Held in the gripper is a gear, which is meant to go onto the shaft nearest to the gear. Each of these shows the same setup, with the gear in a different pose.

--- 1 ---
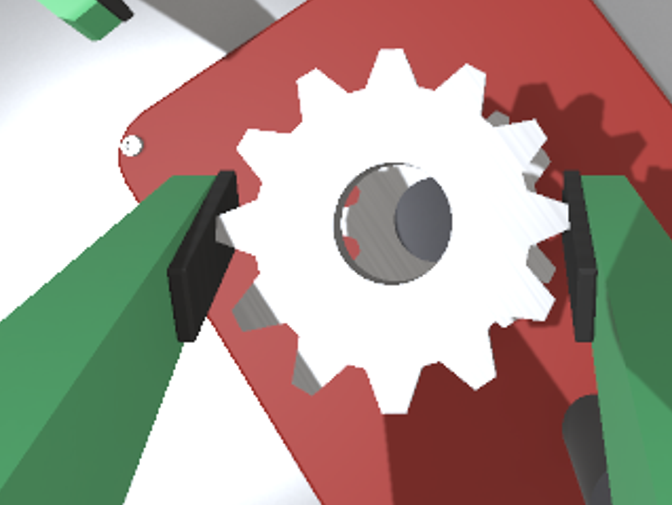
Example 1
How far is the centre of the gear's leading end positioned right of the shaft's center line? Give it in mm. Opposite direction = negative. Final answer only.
-4.6
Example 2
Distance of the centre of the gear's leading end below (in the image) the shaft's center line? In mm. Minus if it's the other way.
+0.4
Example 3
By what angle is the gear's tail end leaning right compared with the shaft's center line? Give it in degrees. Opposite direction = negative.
0.0

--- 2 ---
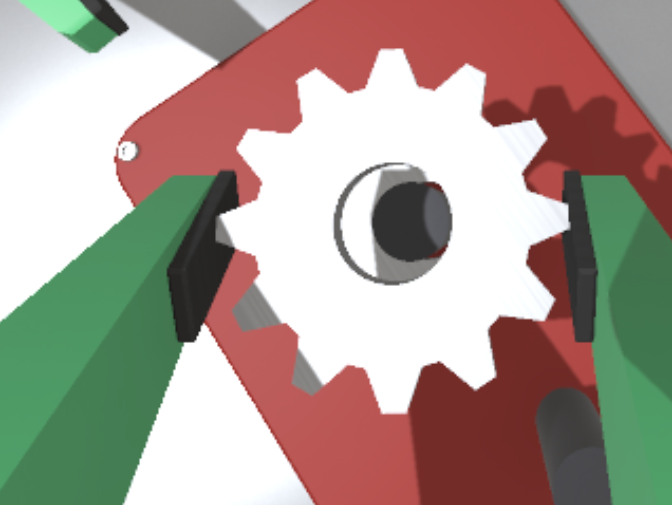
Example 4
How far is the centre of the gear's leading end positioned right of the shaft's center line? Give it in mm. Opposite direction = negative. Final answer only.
0.0
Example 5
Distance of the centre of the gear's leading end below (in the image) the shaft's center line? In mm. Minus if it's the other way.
0.0
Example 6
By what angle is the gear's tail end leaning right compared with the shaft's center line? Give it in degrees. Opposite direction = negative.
0.0

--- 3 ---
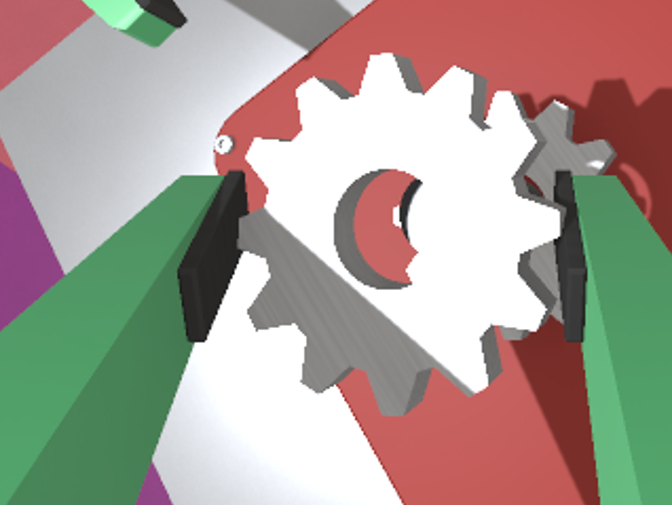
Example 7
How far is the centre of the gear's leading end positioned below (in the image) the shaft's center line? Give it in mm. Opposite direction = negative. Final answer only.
+1.5
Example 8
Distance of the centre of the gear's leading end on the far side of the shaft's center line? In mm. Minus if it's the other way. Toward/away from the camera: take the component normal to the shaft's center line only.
+2.2
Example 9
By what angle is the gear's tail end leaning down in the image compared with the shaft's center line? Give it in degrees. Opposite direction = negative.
+4.0

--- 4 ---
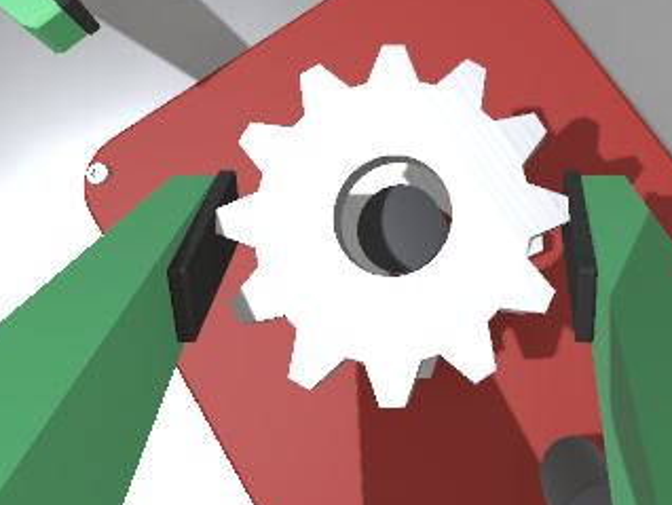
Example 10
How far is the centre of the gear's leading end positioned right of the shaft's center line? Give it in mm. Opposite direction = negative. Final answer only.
+0.3
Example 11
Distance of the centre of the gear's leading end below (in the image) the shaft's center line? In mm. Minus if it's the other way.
-0.5
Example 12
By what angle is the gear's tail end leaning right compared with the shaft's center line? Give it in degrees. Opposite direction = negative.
0.0

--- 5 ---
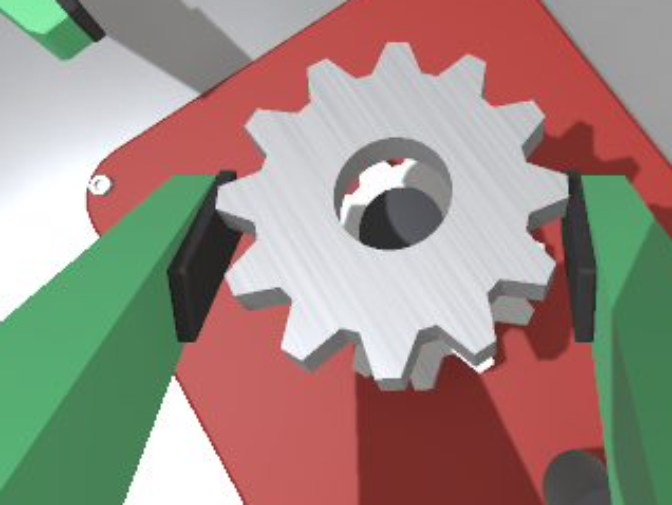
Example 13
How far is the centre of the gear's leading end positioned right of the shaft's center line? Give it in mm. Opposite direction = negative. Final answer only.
+0.1
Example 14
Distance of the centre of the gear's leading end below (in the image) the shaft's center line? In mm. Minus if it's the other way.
-1.6

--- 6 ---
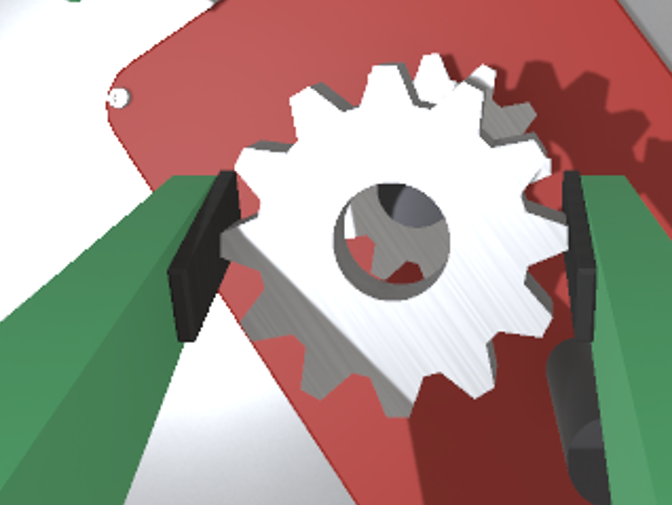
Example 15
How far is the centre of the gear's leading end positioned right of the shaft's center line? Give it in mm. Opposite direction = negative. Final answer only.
-1.6
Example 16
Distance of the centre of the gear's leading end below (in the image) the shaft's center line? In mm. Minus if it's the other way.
+5.1
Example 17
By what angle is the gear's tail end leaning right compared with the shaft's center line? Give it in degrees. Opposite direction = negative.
-3.5

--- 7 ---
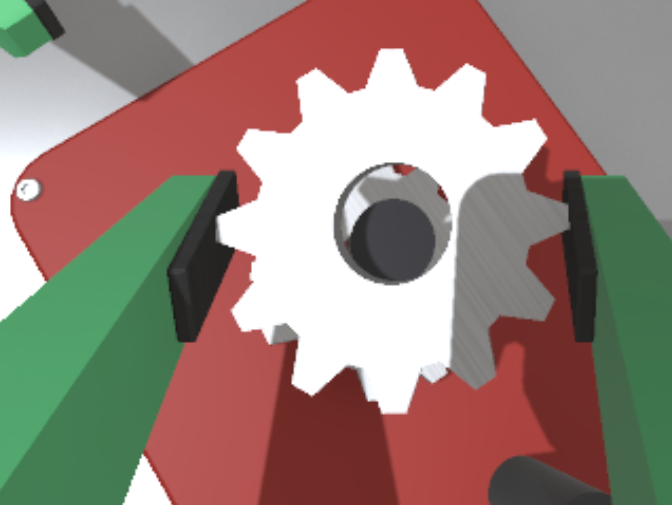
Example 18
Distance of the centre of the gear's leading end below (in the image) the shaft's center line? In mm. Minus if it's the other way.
-1.6
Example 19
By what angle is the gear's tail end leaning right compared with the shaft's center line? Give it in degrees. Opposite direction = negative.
-9.9

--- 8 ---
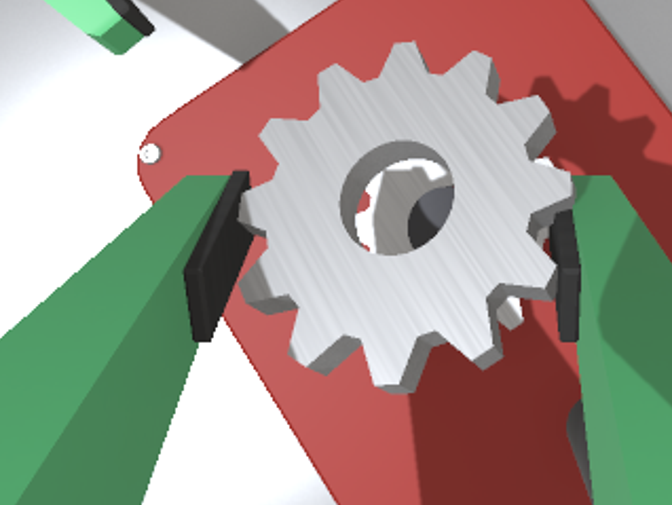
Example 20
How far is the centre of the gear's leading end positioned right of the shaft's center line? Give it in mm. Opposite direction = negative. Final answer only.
-4.2
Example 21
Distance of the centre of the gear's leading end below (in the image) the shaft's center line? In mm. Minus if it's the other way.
-2.1
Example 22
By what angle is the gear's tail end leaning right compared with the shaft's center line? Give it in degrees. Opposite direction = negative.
-10.9
